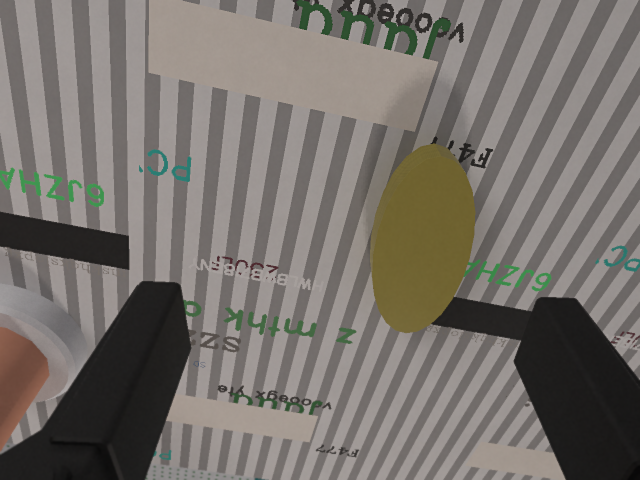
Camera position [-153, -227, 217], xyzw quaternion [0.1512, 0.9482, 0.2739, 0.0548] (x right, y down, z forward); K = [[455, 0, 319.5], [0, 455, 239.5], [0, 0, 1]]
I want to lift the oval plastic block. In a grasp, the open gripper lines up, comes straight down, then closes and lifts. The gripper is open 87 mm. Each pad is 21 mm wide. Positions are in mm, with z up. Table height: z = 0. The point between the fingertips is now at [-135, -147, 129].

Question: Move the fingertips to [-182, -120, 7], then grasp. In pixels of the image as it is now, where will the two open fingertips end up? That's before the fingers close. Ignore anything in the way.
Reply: [364, 168] and [540, 175]

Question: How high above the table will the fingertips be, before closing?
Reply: 7 mm

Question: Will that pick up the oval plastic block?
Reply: Yes

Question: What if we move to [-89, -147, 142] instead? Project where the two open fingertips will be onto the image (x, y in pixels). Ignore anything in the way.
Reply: [12, 393] and [356, 407]

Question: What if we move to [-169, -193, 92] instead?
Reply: [261, 67] and [591, 81]

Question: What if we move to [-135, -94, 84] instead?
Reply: [278, 336] and [495, 344]

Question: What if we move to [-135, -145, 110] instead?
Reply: [207, 279] and [501, 290]

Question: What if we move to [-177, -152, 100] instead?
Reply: [338, 204] and [638, 216]

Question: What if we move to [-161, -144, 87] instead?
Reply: [297, 220] and [562, 231]

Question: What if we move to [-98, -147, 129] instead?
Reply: [66, 348] and [384, 360]

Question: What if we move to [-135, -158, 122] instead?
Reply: [174, 270] and [510, 283]
